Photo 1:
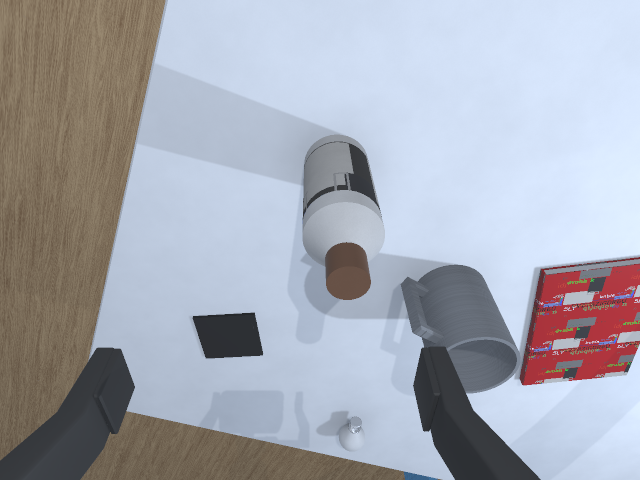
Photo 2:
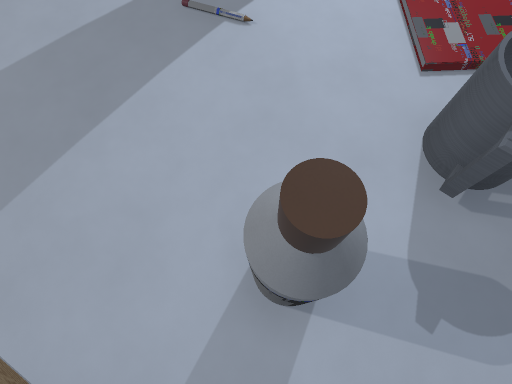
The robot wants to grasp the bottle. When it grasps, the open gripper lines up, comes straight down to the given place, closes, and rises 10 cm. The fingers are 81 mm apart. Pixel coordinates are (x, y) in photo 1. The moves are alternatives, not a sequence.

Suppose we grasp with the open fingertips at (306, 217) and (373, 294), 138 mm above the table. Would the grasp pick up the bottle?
Yes

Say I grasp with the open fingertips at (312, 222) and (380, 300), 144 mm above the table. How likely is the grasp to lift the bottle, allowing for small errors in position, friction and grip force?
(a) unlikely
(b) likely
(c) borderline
b

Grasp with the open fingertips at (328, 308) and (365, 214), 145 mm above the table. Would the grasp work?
Yes.

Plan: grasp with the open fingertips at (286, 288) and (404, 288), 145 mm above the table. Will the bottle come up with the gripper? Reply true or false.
false

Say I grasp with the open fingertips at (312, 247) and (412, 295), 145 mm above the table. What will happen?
It's held firmly, and lifts cleanly.
